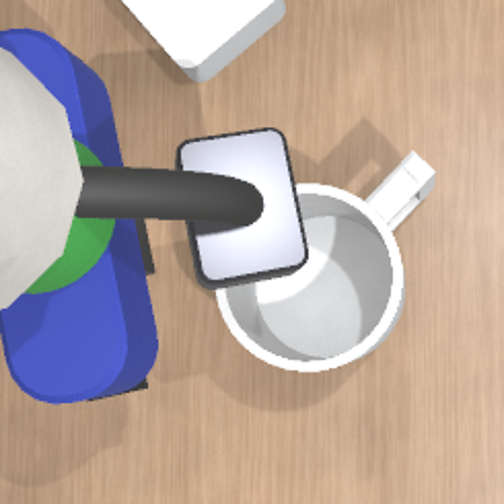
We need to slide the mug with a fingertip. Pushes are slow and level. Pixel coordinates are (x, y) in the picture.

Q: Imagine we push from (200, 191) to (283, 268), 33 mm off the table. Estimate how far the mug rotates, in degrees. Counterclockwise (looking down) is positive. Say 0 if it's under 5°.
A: 39
